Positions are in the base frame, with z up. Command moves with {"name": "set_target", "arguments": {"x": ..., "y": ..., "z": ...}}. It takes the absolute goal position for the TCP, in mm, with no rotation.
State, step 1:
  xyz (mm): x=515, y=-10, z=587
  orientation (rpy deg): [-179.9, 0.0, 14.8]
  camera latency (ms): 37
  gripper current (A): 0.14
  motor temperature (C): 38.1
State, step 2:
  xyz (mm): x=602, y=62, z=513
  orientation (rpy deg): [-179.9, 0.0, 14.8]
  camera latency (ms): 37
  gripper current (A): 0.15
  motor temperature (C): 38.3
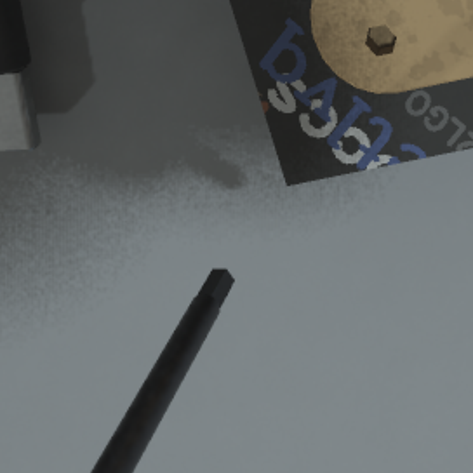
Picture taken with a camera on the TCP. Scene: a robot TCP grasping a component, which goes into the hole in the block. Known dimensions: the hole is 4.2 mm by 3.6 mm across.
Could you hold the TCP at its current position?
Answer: {"name": "set_target", "arguments": {"x": 602, "y": 62, "z": 513}}
